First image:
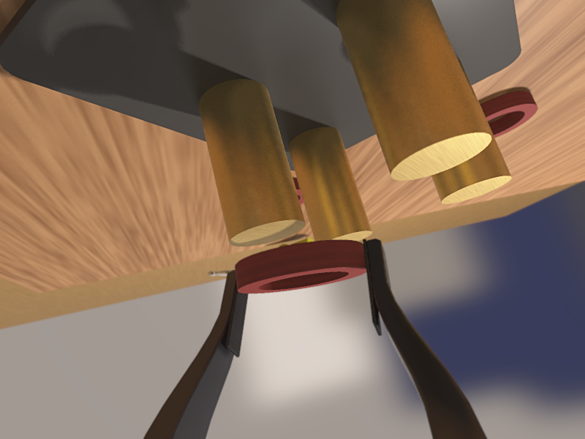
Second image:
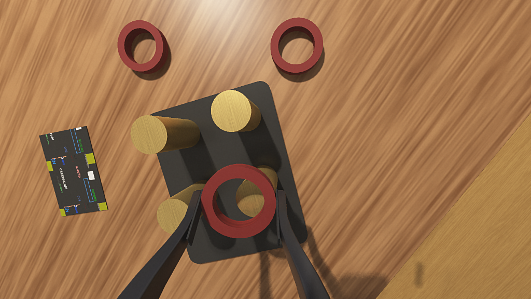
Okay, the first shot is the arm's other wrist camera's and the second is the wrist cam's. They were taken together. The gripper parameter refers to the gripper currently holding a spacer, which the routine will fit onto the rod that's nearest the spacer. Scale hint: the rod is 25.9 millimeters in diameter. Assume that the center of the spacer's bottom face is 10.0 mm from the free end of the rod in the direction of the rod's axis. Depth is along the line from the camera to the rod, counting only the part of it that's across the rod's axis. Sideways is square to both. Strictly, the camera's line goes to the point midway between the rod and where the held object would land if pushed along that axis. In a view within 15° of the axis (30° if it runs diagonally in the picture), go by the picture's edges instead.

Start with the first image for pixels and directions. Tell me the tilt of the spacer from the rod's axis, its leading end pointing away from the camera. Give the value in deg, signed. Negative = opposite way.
1
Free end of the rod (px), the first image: (267, 234)
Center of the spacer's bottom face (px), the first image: (299, 257)
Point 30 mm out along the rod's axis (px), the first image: (290, 324)
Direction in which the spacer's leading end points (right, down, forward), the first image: [-0.15, -0.95, 0.27]
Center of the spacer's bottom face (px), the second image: (240, 198)
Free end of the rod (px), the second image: (255, 198)
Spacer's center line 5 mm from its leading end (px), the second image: (239, 201)
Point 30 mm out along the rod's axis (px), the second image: (246, 218)
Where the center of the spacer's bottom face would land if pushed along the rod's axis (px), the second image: (243, 192)
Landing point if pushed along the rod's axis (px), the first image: (291, 228)
